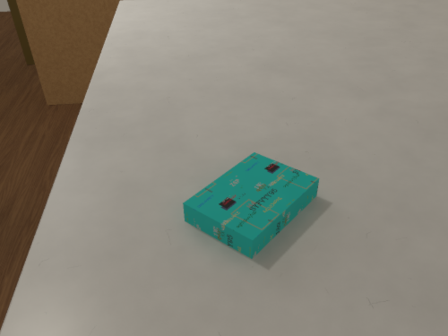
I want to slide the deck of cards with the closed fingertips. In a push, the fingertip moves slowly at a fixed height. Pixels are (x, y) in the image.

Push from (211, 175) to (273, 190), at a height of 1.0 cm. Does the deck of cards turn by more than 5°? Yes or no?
Yes
